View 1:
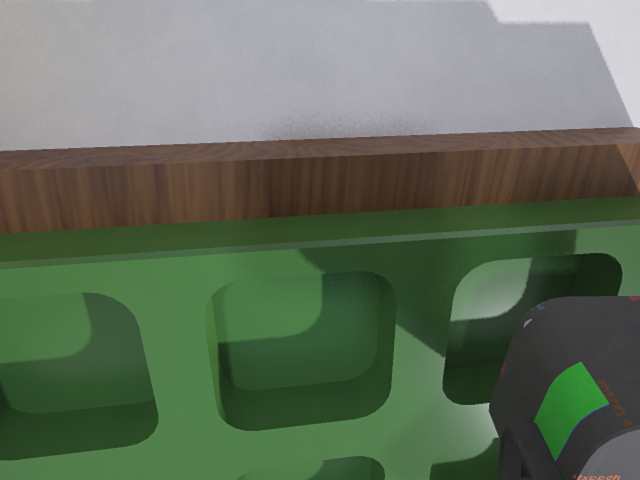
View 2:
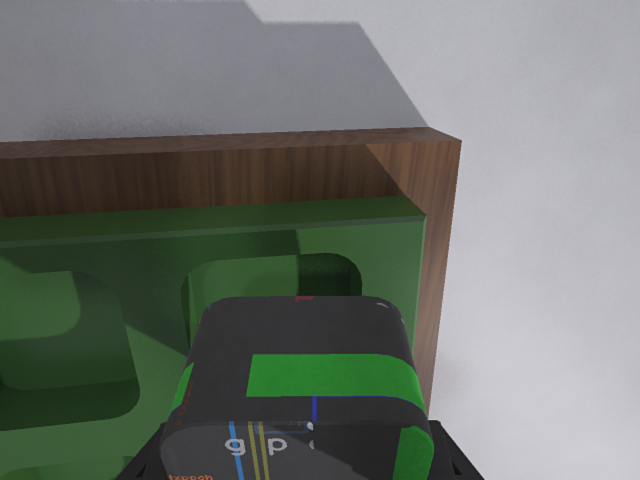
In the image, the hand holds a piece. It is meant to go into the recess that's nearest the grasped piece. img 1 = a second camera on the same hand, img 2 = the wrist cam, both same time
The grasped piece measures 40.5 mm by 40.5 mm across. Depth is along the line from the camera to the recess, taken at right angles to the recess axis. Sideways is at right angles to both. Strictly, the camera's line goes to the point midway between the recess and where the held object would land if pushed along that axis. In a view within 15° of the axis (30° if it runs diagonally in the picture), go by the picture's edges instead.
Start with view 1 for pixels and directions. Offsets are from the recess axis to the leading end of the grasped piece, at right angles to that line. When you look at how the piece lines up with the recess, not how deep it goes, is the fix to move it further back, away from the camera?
No
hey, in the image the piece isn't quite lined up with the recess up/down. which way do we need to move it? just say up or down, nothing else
down
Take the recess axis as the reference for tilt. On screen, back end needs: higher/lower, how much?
Higher, 12°
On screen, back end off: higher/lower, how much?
Lower, 12°
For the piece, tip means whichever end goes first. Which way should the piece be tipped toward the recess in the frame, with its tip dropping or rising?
dropping
